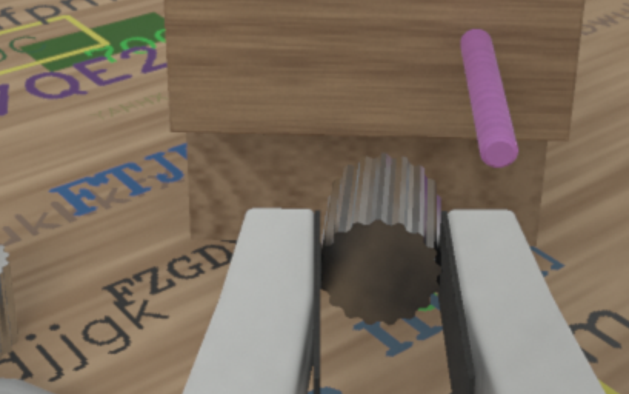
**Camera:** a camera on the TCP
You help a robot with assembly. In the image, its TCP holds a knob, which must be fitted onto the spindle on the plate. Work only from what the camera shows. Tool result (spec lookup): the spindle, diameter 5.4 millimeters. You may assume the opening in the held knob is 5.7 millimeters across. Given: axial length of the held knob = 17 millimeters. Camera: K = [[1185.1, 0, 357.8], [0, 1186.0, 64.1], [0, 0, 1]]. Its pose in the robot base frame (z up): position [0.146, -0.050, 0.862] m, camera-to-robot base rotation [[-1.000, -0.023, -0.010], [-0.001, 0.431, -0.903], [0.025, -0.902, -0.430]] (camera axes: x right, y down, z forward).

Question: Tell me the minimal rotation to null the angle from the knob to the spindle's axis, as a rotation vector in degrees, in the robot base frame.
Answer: [-2, 0, 4]
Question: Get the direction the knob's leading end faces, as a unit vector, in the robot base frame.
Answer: [-0.06, -1.00, -0.04]
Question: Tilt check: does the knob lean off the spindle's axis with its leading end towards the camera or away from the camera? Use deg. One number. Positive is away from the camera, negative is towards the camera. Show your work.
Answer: If it were straight, the knob would be seen about 32° from end-on
It's seen about 30° from end-on
Its back end leans 32 - 30 = 2° towards the camera, so its leading end points away from the camera
Final answer: 2
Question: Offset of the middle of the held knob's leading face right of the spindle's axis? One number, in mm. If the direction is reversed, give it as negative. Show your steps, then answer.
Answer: Leading end at [384, 203], spindle at [499, 153]
Gap along the axis ≈ 9.6 mm
Pushed straight on, it lands at [383, 168]
Its miss has a component of 117.0 px left
Scale that way ≈ 6.93 px/mm
Offset = 117.0 / 6.93 = 16.9 mm
Final answer: -16.9
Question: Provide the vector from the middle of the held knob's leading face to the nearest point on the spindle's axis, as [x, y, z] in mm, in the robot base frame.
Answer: [-16.7, 0.0, 2.8]
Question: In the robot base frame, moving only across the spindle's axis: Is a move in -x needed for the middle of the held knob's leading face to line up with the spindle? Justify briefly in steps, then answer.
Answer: Move right ≈ 16.9 mm, along [-0.99, 0.00, 0.16]
Move away from the camera ≈ 0.0 mm, along [-0.16, 0.00, -0.99]
x: 16.9 × -0.99 + 0.0 × -0.16 = -16.7 mm
Final answer: Yes
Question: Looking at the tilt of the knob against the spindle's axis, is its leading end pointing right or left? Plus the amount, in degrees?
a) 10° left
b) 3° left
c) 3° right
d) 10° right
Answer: c
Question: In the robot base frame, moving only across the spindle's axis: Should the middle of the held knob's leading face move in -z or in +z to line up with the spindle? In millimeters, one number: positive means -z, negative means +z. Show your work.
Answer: Move right ≈ 16.9 mm, along [-0.99, 0.00, 0.16]
Move away from the camera ≈ 0.0 mm, along [-0.16, 0.00, -0.99]
z: 16.9 × 0.16 + 0.0 × -0.99 = 2.7 mm
Final answer: -2.7
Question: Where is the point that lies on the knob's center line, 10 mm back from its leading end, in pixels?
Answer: [381, 242]
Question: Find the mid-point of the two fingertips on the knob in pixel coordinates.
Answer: [379, 247]
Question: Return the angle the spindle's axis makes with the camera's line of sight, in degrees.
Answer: 30
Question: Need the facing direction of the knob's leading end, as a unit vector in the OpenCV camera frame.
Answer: [0.06, -0.39, 0.92]
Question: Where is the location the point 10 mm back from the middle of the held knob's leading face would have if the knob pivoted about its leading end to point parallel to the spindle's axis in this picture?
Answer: [386, 244]
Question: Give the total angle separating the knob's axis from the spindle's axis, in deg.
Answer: 4
